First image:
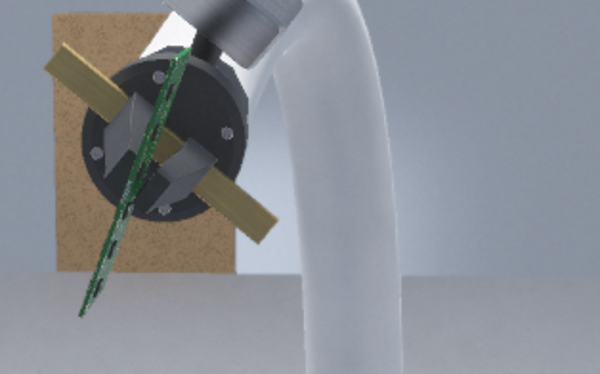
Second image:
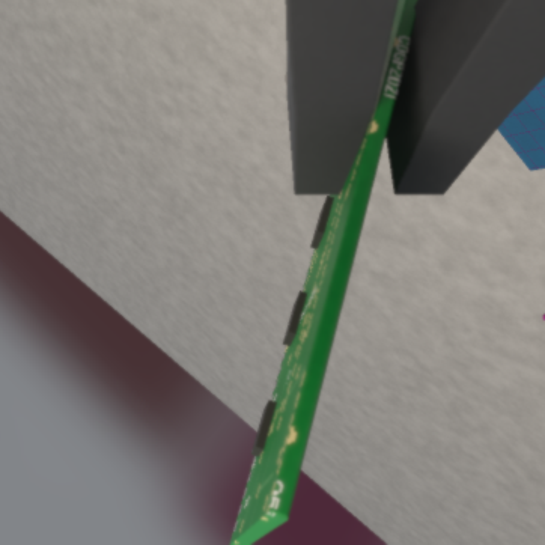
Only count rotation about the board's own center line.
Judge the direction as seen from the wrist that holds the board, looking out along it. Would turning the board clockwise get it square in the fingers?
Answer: no
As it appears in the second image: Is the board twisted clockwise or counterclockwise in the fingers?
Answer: clockwise
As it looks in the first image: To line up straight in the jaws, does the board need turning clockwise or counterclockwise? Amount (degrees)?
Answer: clockwise, 19 degrees
